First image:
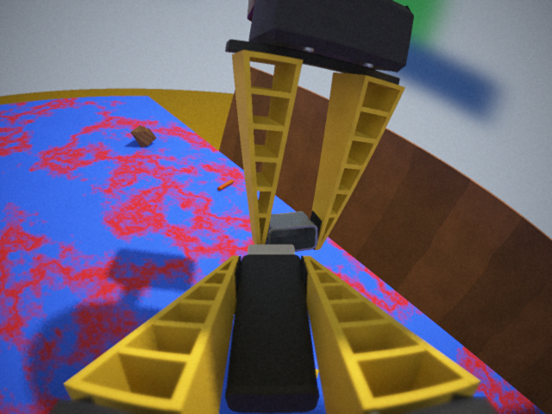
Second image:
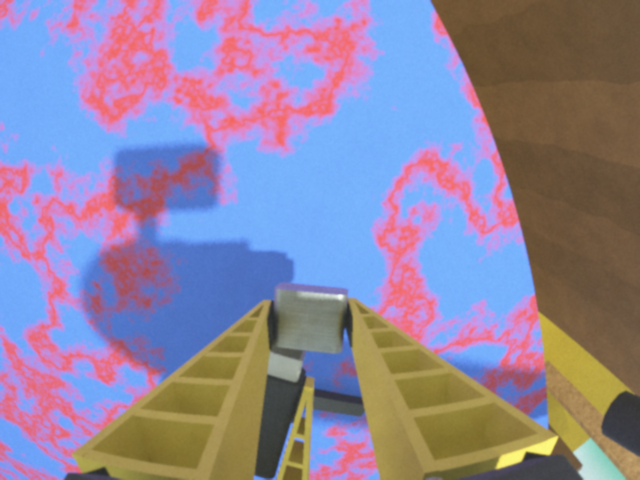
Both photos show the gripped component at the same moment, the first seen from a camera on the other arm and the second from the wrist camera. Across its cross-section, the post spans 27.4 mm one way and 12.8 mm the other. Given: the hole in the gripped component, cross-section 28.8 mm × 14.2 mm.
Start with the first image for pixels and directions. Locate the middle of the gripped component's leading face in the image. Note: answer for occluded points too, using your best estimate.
[293, 239]

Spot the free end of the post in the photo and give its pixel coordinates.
[271, 253]

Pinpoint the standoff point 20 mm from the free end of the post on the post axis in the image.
[271, 235]

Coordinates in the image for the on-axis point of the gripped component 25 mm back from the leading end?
[284, 225]

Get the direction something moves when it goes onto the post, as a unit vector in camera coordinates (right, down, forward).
[0.02, 0.46, -0.89]

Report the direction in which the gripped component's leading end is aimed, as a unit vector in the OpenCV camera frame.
[0.20, 0.30, -0.93]

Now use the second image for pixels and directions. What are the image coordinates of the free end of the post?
[277, 347]

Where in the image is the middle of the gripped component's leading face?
[308, 344]

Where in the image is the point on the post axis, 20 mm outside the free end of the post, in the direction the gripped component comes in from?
[286, 311]

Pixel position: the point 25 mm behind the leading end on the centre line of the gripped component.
[312, 291]

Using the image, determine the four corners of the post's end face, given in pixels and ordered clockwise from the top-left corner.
[254, 333], [307, 348], [303, 361], [247, 345]

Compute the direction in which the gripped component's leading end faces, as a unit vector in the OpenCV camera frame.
[-0.08, 1.00, 0.05]

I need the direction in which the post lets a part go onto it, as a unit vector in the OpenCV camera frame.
[-0.24, 0.94, 0.23]

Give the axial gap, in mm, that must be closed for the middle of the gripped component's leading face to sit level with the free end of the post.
9 mm

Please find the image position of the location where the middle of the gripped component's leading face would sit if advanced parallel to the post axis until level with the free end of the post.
[304, 359]

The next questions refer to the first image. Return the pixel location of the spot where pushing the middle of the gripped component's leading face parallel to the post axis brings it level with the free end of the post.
[294, 247]

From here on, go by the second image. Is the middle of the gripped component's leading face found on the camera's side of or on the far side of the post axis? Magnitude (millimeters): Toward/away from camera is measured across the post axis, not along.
Camera's side, 5 mm

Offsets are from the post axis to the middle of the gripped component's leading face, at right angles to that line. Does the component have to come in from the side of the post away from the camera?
No

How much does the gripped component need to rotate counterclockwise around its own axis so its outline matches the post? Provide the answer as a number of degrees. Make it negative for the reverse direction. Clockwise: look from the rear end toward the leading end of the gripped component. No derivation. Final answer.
1.1

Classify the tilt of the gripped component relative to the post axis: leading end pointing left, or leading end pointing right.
Right

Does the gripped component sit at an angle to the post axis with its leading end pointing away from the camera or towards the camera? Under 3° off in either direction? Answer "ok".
Towards

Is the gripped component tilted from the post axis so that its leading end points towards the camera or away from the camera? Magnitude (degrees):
Towards, 10.3°

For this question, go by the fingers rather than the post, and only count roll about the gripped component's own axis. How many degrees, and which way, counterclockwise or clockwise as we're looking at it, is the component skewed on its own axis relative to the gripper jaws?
8.2 degrees clockwise

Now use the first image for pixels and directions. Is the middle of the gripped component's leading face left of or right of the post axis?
Right

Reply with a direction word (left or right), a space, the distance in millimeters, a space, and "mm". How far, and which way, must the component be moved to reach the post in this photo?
left 14 mm

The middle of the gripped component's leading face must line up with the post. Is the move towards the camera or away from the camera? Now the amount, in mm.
Away, 3 mm

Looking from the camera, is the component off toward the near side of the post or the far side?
Near side
